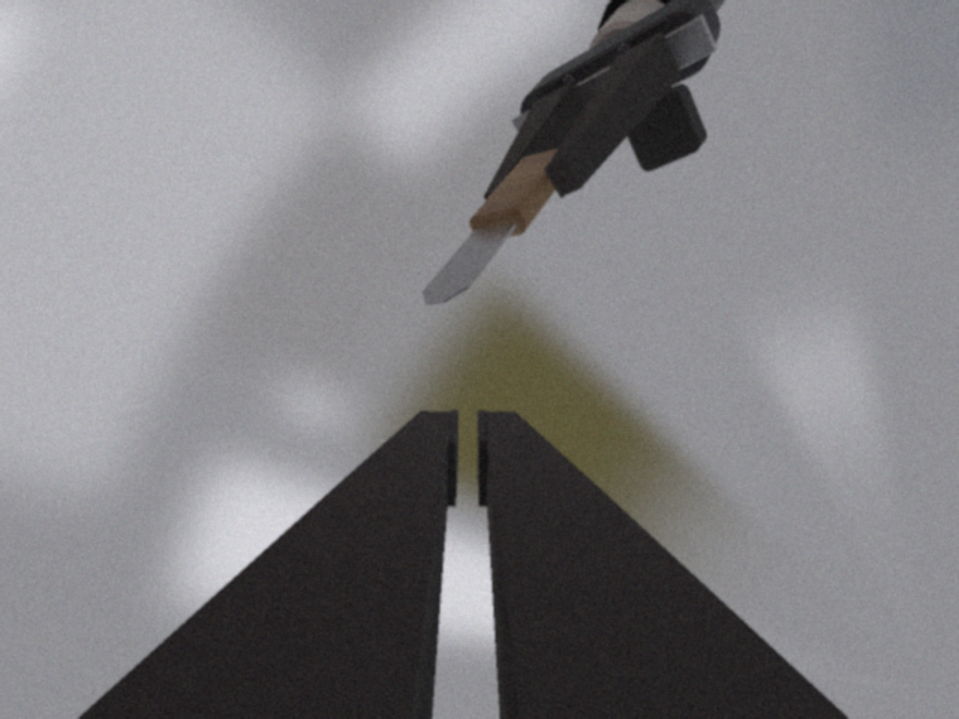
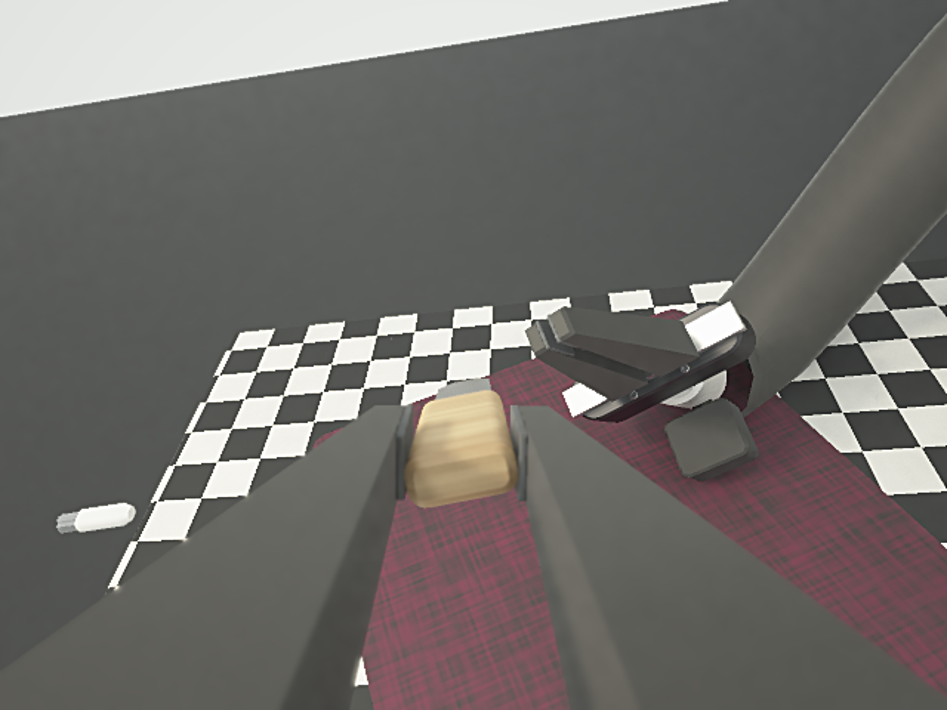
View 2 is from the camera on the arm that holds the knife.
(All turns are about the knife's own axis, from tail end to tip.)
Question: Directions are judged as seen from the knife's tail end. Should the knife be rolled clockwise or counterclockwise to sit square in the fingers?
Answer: clockwise

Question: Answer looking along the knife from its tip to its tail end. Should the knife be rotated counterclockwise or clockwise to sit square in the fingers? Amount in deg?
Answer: counterclockwise, 12 degrees

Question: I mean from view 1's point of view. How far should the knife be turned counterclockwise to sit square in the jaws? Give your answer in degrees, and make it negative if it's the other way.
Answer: 12

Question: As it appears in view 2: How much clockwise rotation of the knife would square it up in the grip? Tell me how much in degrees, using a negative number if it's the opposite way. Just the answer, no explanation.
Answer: 12
